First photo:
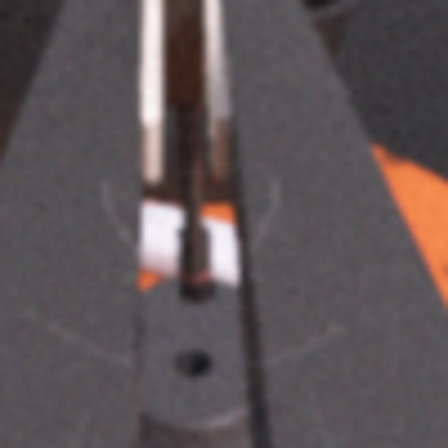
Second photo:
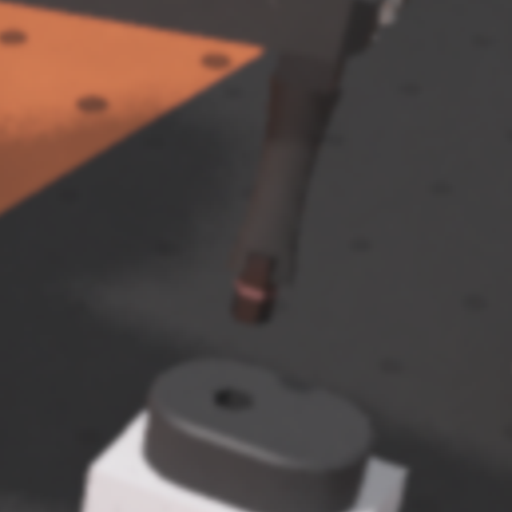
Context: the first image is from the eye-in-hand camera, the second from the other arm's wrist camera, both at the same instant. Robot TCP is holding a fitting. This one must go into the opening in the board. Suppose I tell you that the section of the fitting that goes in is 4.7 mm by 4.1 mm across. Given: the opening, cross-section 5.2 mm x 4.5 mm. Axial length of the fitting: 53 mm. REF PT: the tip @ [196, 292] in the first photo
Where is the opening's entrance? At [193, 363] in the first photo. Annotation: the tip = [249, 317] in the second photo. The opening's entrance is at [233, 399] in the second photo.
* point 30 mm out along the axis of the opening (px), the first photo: [206, 156]
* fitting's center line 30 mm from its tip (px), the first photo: [185, 68]
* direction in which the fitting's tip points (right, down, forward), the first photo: [0.06, 0.90, 0.44]
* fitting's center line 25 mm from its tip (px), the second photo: [301, 103]
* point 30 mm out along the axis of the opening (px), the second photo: [282, 163]
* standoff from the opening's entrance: 11 mm
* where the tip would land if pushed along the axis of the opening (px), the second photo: [232, 399]
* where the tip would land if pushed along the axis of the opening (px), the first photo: [192, 364]
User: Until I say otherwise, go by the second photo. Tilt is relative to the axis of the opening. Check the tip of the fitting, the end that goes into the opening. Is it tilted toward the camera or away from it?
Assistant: Toward the camera
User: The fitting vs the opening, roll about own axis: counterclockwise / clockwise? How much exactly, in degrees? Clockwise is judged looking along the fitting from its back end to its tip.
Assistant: Can't tell exactly from this view: somewhere between 3° clockwise and 25° counterclockwise. A closer look or another angle would help.
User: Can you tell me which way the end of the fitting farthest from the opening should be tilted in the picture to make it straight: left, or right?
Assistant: Left
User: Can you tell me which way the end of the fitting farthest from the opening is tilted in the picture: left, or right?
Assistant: Right
